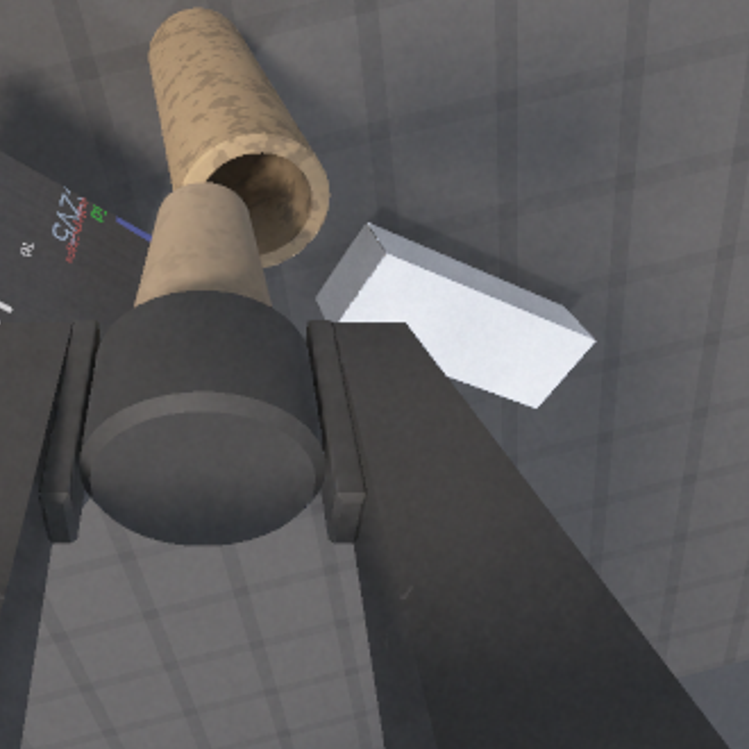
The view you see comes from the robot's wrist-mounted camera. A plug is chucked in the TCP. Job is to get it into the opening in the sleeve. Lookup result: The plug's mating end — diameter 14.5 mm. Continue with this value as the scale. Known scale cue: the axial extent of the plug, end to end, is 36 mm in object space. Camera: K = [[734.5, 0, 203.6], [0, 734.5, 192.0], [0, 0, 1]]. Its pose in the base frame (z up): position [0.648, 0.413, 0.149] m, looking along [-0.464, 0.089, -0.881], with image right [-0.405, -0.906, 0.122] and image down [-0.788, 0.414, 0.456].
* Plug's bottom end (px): (203, 220)
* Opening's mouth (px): (254, 206)
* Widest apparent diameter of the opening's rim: 117 px
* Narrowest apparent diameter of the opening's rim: 101 px
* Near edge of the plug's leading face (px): (190, 184)
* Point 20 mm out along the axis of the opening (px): (289, 295)
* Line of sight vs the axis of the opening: 30°
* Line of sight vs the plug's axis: 37°
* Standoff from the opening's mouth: 5 mm
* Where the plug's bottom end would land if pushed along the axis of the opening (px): (198, 199)

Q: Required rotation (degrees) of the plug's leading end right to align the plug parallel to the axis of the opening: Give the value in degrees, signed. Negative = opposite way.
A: -9

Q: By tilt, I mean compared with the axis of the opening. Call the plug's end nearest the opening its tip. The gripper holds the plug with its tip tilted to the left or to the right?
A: The tip is tilted to the right.

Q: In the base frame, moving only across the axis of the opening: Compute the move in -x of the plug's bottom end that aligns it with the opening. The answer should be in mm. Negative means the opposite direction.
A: 4

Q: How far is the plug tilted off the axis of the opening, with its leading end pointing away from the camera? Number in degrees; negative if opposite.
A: -5

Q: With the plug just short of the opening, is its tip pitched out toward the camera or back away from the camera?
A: Out toward the camera

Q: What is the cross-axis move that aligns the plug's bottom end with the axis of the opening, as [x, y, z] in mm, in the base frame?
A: [-4.4, -6.2, 0.0]

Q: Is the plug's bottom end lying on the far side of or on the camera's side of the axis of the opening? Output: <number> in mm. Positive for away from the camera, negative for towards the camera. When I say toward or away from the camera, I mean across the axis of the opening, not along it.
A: -3

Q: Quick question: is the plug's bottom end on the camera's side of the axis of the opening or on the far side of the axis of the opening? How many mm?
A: Camera's side, 3 mm

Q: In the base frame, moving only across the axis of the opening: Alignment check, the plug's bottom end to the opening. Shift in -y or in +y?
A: -y

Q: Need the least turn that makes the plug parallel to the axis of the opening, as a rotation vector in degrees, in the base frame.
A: [9, 4, 0]
